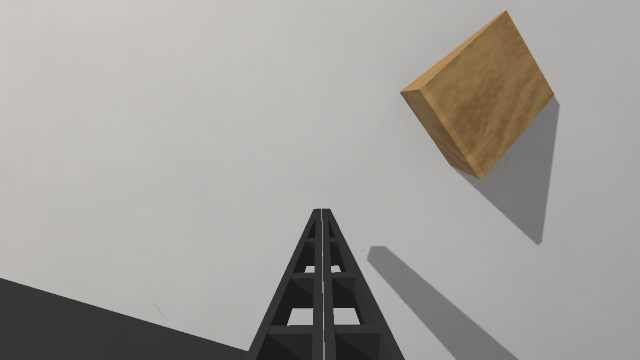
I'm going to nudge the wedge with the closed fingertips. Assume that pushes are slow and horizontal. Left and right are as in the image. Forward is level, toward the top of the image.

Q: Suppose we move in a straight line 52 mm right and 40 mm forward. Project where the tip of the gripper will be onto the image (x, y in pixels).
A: (468, 111)

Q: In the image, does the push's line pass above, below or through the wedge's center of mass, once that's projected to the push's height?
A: Through it

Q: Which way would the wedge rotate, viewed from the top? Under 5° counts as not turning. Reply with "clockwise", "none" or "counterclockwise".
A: none

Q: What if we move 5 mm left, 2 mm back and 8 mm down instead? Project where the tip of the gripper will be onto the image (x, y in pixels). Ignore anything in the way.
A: (310, 216)

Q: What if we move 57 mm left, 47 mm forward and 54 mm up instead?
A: (0, 82)
